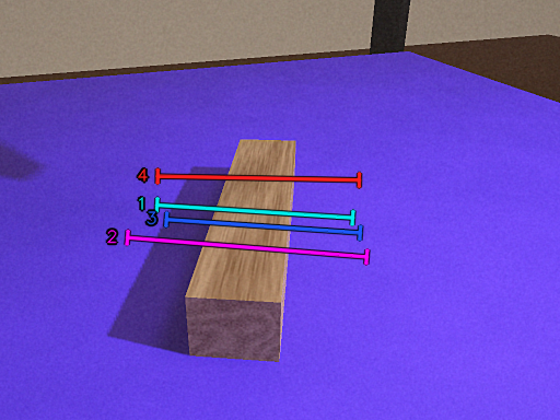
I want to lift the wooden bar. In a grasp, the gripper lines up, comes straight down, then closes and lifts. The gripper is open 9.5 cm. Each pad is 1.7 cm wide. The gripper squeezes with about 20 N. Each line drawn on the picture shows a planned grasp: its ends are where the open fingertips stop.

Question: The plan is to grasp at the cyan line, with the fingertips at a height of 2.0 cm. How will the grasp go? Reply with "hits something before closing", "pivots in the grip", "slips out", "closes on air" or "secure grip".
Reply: secure grip
